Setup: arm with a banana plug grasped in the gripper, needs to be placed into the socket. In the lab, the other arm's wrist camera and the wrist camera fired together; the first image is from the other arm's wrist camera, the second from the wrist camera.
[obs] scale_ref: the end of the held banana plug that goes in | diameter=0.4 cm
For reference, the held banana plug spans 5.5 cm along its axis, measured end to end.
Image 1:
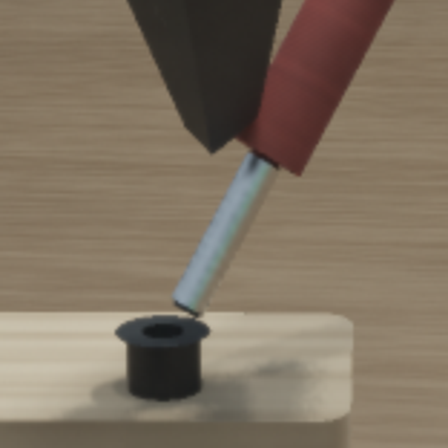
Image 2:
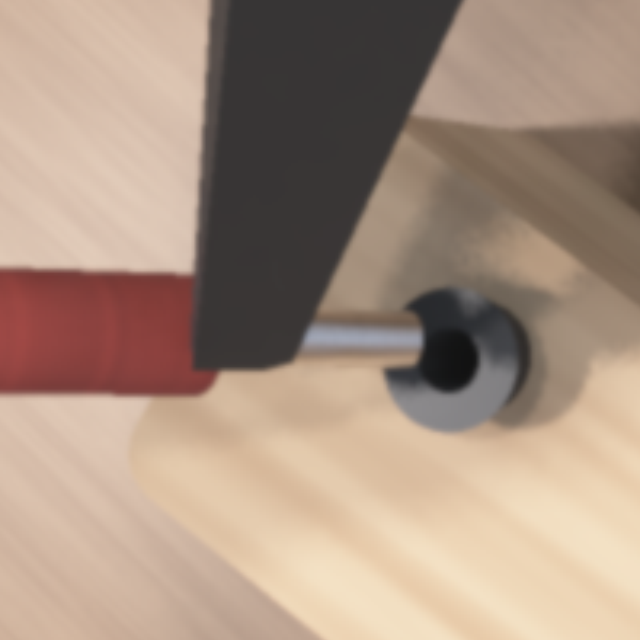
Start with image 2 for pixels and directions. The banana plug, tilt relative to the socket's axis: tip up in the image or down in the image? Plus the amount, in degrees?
Down, 5°
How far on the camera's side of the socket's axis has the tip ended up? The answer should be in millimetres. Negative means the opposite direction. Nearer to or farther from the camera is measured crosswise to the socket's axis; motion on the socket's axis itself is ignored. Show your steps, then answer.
Image 2: tip at (413, 339), socket at (449, 360)
Image 1: tip at (184, 311), socket at (162, 331)
Let g be the gap along the axis, d the offset away from image 2's camera, and s the offset downward in image 2
s ≈ -1.7 mm
In image 2 it looks 2.4 mm out along the axis: 0.34 g + 0.94 d + 0.01 s = 2.4
In image 1 it looks 2.0 mm out along the axis: 0.95 g + 0.18 d + 0.27 s = 2.0
Solving: g = 2.3 mm, d = 1.8 mm
Answer: -1.8
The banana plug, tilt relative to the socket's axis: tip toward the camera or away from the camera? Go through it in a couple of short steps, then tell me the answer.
If it were straight, the banana plug would be seen about 21° from end-on
It's seen about 55° from end-on
Its rear end leans 55 - 21 = 34° away from the camera, so its tip points toward the camera
Answer: Toward
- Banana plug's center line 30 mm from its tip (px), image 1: (322, 50)
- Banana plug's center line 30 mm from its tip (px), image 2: (38, 332)
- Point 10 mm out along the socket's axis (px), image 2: (399, 365)
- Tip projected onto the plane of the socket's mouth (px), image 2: (424, 338)
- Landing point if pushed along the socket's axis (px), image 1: (185, 332)
